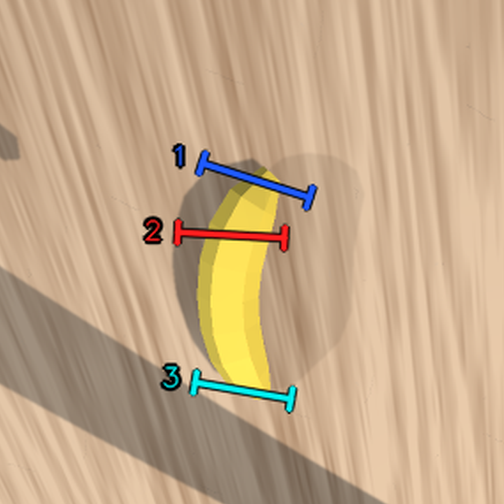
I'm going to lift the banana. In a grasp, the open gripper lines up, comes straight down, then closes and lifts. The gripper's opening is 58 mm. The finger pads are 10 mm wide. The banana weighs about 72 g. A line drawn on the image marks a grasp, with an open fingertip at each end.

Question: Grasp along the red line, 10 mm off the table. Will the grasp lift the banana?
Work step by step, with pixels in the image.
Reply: Open fingertips: (177, 232) and (284, 238)
Way in: clear.
The fingers overlap it by 19 mm from their tips.
Width at the pads: 34 mm
Once gripped, the pads press on it about 10° from head-on.
Weight: about 72 g
Center of mass: (236, 296), 33 mm horizontally from the middle of where it's gripped
The pads can hold that.
Answer: Yes.
